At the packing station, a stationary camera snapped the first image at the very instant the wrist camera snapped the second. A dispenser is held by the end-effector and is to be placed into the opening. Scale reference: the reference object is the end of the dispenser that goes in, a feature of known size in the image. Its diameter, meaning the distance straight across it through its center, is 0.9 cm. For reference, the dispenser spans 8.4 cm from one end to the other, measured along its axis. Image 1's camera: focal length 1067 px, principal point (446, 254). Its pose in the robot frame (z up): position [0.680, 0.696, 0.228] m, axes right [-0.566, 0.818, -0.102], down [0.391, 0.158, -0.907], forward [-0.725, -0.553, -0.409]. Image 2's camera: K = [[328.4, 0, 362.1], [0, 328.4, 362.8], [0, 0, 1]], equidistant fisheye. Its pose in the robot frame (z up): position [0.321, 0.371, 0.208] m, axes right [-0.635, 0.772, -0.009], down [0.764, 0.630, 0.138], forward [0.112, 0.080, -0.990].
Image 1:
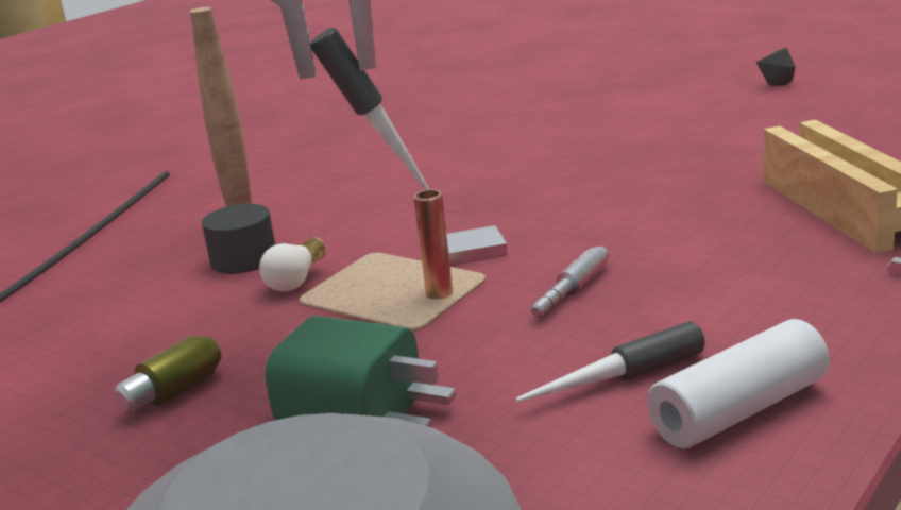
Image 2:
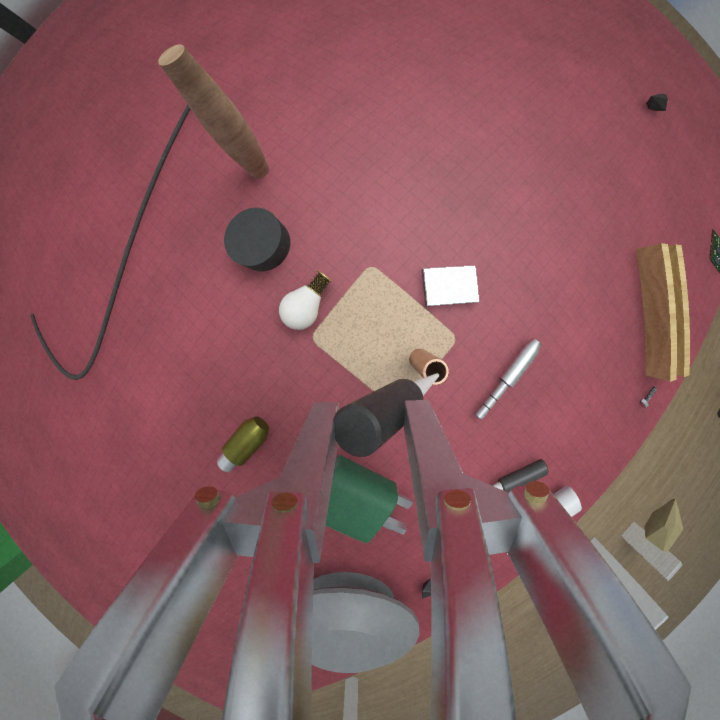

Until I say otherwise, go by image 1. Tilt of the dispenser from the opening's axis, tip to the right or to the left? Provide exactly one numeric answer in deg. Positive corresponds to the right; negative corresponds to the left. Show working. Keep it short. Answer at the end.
Tip at (427, 189)
50 mm back along its center line: (366, 100)
If it were straight, that would be at (414, 83)
The difference has a component of 50.2 px to the left
At about 2.28 px/mm, that's 50.2 / 2.28 = 22.0 mm
Its tail end leans asin(22.0 / 50) = 26° that way, so its tip points to the right
Answer: 26
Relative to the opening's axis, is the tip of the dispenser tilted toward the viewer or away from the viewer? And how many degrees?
1° away
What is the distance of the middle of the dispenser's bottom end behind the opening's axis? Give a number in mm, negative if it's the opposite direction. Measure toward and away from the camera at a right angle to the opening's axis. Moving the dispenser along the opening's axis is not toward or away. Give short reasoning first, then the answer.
Image 1: tip at (427, 189), opening at (427, 194)
Image 2: tip at (437, 375), opening at (436, 371)
Let g be the gap along the axis, d the offset away from image 1's camera, and s the offset to the right in image 1
s ≈ 0.0 mm
In image 1 it looks 2.2 mm out along the axis: 0.93 g + 0.36 d = 2.2
In image 2 it looks 1.0 mm across the axis (down is positive): -0.81 d - 0.58 s = 1.0
Solving: g = 2.8 mm, d = -1.2 mm
Answer: -1.2
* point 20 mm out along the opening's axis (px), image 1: (423, 153)
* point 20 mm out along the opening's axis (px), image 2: (445, 379)
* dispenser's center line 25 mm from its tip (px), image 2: (422, 385)
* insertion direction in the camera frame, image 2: [0.01, -0.14, 0.99]
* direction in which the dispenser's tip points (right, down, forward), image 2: [0.45, -0.14, 0.88]
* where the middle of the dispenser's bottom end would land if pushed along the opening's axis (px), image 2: (436, 374)
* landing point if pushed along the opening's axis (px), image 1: (428, 195)
